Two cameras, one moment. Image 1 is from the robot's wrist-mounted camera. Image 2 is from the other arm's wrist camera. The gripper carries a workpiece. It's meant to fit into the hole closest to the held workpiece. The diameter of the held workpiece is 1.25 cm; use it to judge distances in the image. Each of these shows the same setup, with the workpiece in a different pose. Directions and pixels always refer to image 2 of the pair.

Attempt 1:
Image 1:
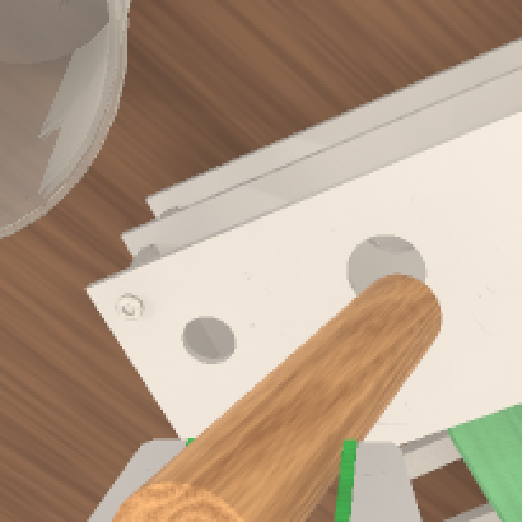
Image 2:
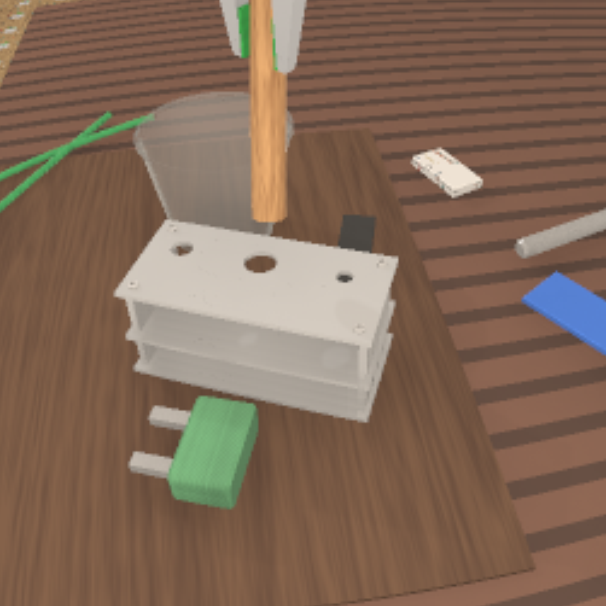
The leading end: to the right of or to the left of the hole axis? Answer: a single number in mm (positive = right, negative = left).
4
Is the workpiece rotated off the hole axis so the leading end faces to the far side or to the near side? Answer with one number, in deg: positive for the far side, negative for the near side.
-15

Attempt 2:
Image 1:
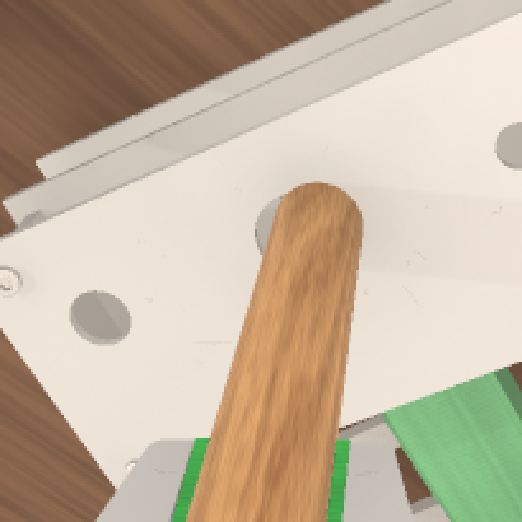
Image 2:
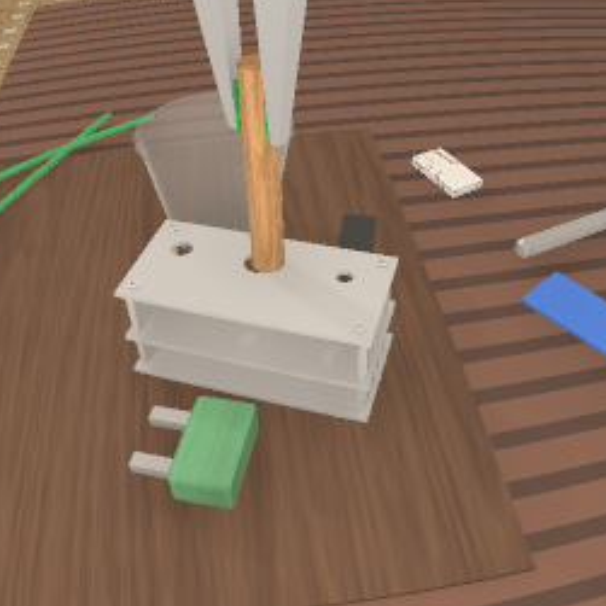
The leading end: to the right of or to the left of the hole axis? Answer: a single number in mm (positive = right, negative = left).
3
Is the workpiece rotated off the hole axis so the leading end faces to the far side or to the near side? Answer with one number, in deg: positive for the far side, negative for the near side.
0
